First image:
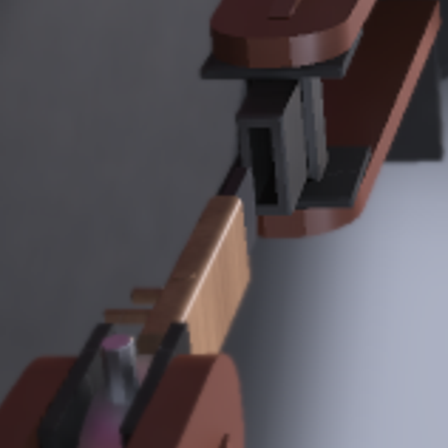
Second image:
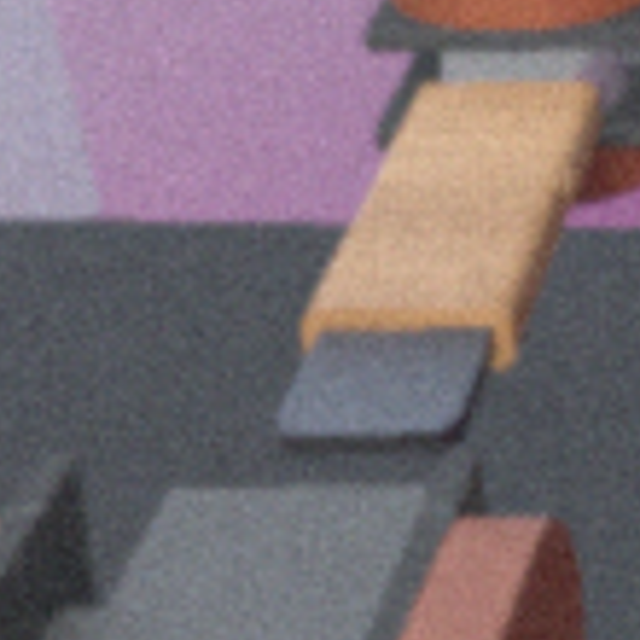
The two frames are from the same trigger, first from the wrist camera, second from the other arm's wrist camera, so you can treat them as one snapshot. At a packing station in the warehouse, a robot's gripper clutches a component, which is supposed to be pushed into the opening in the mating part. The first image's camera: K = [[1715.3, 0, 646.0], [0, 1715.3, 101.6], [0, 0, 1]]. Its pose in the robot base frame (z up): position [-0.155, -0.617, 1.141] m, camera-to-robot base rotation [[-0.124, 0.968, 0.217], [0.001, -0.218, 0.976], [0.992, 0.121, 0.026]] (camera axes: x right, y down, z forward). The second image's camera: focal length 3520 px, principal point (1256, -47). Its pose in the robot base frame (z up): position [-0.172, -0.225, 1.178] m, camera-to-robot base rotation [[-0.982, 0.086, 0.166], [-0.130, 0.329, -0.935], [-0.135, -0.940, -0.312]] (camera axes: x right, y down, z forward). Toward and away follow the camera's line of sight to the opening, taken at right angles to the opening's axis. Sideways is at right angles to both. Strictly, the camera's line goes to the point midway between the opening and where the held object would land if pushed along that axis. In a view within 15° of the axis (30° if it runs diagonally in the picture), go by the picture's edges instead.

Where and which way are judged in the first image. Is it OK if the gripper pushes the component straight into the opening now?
Yes. It's lined up and straight, so push it straight in.
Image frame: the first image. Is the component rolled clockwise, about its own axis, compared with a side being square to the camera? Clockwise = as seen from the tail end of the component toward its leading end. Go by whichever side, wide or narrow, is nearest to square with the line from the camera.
No
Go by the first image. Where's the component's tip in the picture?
(248, 198)
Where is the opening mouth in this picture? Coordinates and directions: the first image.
(263, 166)
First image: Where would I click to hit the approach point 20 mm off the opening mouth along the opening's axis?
(234, 229)
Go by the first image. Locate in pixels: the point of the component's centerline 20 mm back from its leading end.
(217, 266)
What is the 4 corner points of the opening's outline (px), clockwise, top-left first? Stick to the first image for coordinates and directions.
(248, 127), (271, 127), (278, 205), (255, 205)
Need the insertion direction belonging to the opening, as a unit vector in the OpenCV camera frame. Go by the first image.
[-0.02, -0.37, 0.93]
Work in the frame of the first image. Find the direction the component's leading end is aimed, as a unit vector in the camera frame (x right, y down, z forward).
[-0.02, -0.37, 0.93]
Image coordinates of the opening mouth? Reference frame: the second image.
(321, 536)
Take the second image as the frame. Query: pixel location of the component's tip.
(362, 443)
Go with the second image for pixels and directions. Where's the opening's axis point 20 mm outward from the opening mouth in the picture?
(397, 366)
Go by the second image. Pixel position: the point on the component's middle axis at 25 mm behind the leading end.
(446, 254)
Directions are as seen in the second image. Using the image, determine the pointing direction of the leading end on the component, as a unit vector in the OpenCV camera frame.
[0.02, 0.35, -0.94]
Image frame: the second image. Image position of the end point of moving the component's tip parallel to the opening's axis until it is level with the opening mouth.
(321, 536)
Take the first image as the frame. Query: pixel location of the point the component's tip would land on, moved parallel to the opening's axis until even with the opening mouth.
(263, 166)
